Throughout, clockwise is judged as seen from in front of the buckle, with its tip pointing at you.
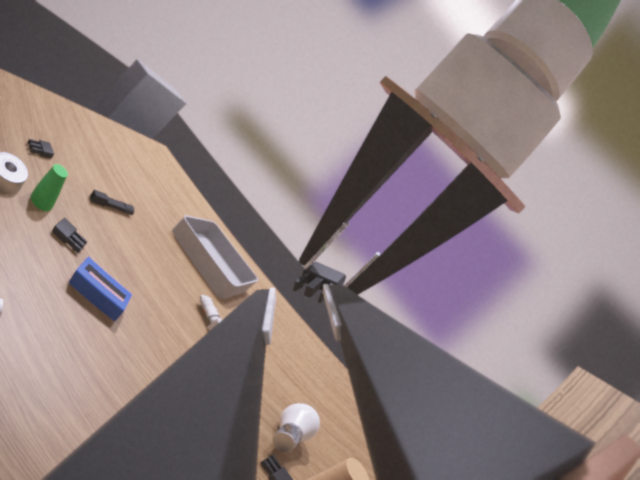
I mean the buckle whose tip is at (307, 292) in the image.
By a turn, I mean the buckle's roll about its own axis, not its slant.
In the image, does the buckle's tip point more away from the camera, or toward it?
toward
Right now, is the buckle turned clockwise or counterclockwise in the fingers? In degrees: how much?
counterclockwise, 23.6 deg
